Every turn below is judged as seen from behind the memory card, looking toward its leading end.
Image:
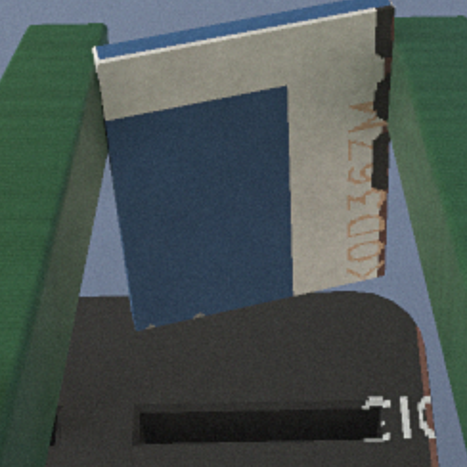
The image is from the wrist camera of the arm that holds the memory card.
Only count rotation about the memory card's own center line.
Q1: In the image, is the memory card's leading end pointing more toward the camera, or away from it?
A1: away

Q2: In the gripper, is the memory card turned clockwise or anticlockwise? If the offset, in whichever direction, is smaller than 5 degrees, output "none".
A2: anticlockwise
